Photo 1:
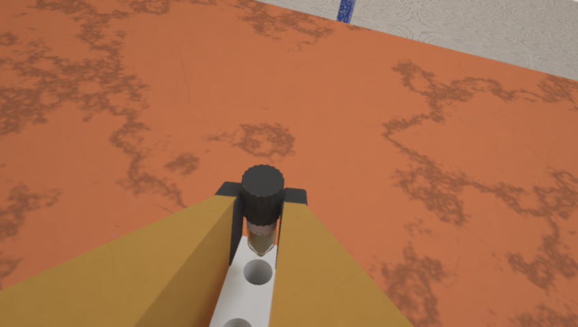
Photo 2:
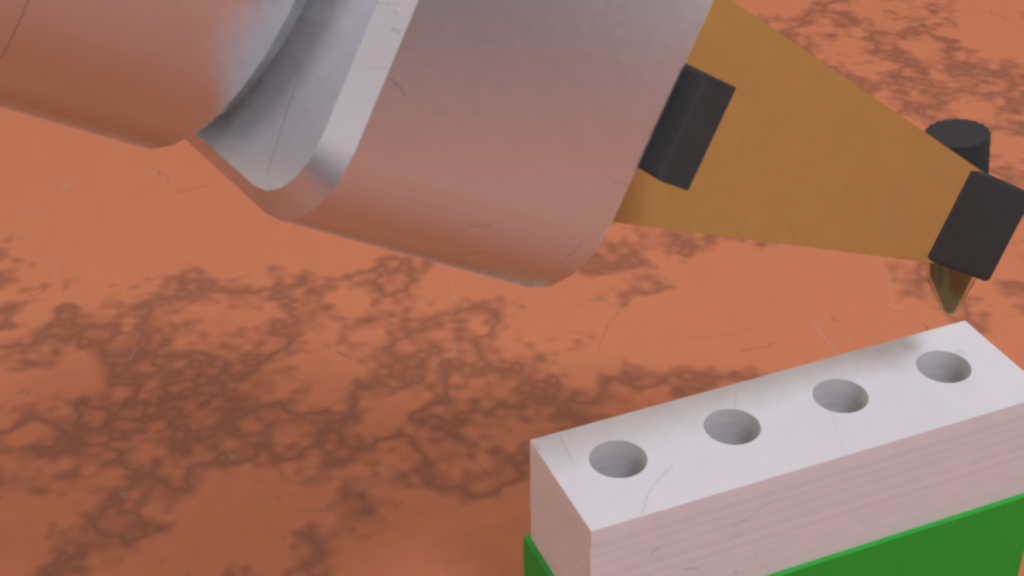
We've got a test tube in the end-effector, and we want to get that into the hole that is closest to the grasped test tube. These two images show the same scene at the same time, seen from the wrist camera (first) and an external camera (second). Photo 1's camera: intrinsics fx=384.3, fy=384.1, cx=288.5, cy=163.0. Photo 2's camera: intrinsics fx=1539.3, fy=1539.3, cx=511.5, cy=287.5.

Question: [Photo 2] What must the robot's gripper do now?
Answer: Swing the test tube's top 6.0° right, pivoting on its tip. Shift the test tube 0.7 mm right and 0.6 mm away from the camera. Then guide it straight in.
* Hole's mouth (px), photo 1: (258, 271)
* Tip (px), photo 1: (261, 253)
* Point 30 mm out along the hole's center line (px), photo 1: (266, 226)
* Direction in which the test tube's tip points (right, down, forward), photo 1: [-0.07, 0.68, 0.73]
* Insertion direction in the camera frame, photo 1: [-0.15, 0.72, 0.68]
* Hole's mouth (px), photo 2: (943, 366)
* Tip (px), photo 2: (949, 313)
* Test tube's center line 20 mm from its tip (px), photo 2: (953, 231)
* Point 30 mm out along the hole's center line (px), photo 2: (964, 248)
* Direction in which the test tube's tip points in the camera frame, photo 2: [0.11, 0.84, 0.53]
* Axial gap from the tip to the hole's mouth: 14.2 mm
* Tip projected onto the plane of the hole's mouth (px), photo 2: (940, 367)
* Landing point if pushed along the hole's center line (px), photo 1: (257, 273)
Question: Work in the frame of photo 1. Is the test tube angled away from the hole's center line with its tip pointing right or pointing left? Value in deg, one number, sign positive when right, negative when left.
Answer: 4.3
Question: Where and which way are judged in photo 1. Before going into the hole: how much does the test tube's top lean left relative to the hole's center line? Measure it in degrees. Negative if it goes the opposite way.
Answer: 4.3
